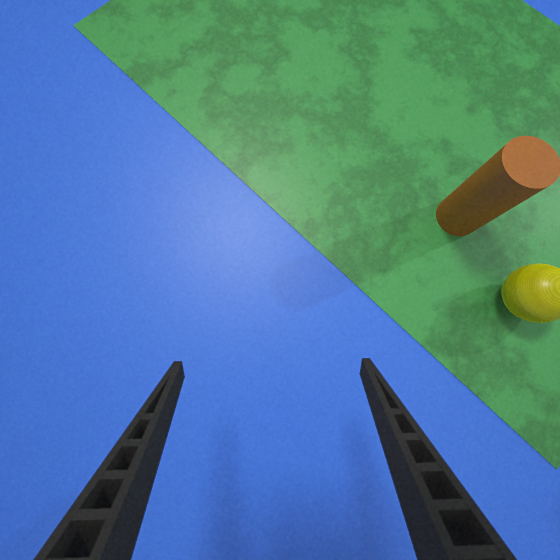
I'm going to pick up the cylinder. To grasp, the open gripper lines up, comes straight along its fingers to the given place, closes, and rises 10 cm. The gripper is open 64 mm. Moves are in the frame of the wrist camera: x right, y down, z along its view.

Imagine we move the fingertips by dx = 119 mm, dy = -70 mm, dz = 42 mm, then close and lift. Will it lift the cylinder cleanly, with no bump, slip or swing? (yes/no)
no
